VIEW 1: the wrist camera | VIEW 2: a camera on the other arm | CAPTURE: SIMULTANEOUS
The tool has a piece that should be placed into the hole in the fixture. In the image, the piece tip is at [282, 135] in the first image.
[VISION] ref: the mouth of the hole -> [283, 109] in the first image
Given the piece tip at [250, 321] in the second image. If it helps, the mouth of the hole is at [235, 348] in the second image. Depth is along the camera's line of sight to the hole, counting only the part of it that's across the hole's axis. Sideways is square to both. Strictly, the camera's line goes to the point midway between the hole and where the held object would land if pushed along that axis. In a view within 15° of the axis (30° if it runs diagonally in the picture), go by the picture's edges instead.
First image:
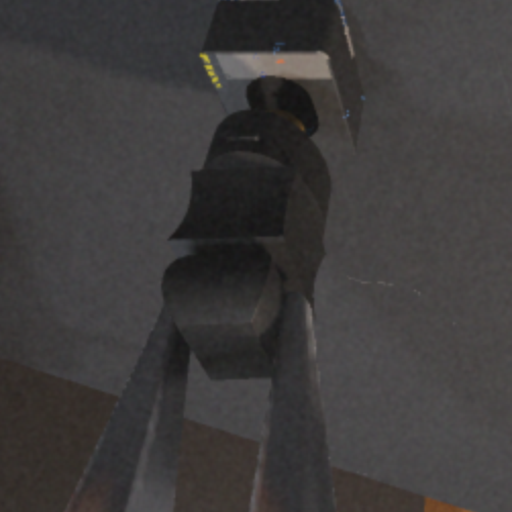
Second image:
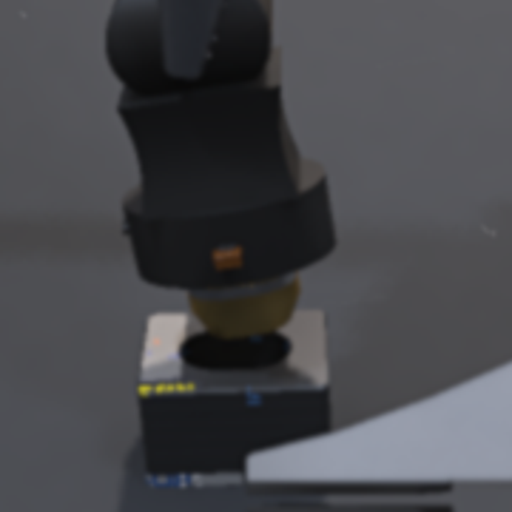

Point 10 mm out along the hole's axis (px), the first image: [274, 147]
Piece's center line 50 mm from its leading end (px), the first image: [232, 342]
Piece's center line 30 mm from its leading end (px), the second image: [212, 131]
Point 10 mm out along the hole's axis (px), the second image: [231, 290]
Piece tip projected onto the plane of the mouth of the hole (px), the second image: [251, 348]
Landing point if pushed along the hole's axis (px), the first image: [286, 118]
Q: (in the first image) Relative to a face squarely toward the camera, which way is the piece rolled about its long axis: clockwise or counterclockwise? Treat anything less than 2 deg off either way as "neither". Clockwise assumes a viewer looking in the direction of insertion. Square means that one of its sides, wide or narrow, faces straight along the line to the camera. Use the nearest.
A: Counterclockwise
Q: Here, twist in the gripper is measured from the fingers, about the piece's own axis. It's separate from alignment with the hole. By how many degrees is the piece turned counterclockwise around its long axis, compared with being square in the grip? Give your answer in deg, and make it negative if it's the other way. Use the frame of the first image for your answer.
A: 0
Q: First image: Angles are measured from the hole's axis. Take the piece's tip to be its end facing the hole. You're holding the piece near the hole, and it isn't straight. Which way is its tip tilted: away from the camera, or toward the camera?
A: away
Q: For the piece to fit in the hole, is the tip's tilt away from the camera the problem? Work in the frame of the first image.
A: Yes
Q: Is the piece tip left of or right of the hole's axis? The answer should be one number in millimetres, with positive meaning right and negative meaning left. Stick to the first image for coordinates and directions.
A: 1
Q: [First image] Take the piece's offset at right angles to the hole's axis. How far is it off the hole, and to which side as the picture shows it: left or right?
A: 1 mm to the right
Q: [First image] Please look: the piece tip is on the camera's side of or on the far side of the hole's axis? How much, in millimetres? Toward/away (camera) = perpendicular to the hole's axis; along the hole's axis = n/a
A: Far side, 2 mm
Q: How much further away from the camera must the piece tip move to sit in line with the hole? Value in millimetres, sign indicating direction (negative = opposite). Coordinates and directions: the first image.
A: -2
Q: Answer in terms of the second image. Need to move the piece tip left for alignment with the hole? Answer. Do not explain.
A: Yes
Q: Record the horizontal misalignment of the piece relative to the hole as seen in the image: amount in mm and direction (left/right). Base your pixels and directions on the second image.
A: 3 mm right
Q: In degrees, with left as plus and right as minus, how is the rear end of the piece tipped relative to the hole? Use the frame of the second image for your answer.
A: +7°
